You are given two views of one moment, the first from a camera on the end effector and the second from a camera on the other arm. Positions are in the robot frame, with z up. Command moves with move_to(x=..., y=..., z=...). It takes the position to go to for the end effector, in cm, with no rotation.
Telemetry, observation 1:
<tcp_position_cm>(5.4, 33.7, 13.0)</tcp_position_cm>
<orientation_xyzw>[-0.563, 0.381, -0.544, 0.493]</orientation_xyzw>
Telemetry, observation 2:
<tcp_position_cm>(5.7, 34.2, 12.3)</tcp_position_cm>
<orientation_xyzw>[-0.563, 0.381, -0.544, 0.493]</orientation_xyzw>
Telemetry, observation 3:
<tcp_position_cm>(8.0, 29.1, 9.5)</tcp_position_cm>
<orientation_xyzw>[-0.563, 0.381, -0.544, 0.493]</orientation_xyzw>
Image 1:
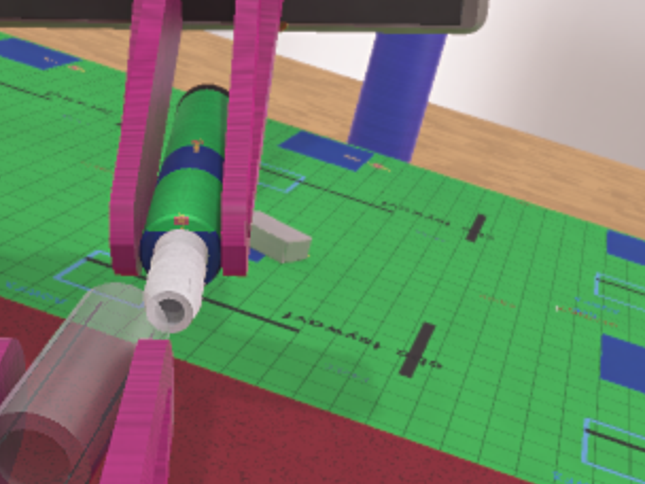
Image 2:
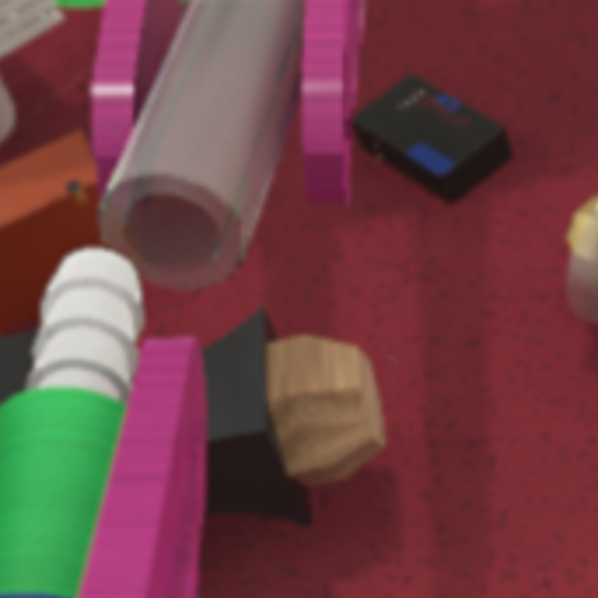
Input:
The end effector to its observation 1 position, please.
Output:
move_to(x=5.4, y=33.7, z=13.0)

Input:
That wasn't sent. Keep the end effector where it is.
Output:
move_to(x=8.0, y=29.1, z=9.5)

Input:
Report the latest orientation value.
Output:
[-0.563, 0.381, -0.544, 0.493]
